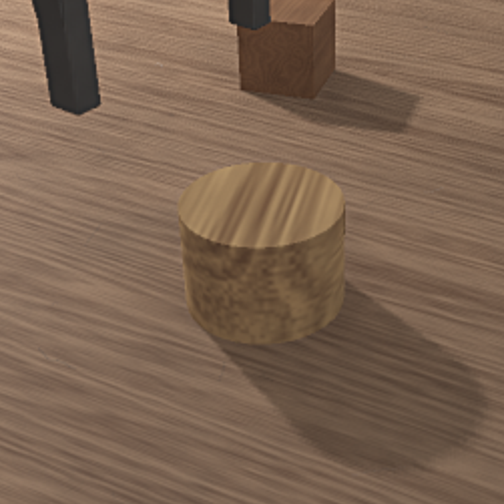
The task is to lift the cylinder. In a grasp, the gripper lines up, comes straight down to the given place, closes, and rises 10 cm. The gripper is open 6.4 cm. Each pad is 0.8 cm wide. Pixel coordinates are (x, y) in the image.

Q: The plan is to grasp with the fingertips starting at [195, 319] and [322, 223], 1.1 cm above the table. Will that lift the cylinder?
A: Yes
